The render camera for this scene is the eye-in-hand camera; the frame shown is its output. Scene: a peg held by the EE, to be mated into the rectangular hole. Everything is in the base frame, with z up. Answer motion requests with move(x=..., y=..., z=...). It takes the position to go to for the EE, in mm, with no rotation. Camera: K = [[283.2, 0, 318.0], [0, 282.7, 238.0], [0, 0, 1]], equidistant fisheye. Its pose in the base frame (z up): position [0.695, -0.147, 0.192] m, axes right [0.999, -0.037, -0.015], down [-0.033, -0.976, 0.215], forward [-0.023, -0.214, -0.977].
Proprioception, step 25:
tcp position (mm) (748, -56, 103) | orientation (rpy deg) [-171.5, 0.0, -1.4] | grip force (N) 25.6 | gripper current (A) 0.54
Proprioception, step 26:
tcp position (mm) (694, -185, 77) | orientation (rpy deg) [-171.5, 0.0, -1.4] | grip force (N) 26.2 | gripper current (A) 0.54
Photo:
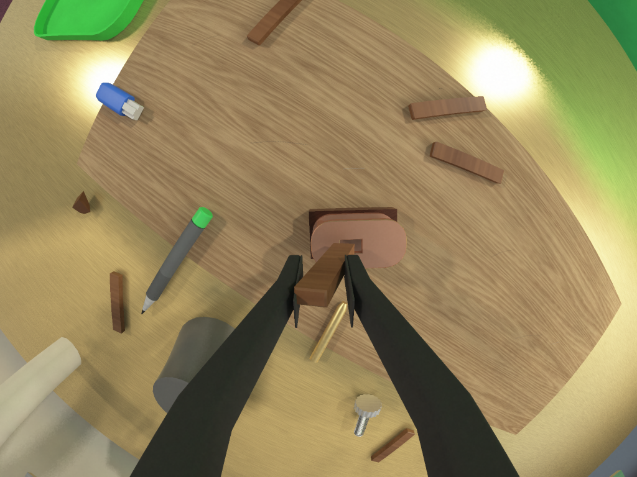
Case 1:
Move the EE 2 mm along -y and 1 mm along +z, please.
move(x=694, y=-187, z=78)
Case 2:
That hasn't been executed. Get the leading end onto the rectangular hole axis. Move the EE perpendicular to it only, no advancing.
move(x=698, y=-185, z=77)
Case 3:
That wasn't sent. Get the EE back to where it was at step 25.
move(x=748, y=-56, z=103)
